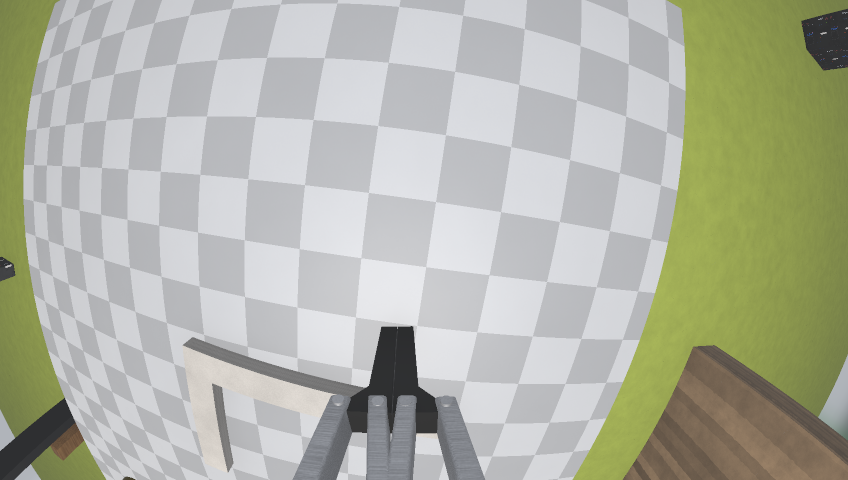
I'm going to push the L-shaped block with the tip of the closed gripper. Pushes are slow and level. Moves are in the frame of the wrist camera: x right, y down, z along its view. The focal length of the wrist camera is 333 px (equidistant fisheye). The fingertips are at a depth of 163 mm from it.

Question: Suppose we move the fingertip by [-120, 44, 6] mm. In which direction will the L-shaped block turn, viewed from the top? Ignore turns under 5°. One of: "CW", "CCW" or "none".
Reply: CCW

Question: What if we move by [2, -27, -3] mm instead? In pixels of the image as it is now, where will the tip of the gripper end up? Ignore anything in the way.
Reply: [401, 286]

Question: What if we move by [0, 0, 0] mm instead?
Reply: [397, 336]
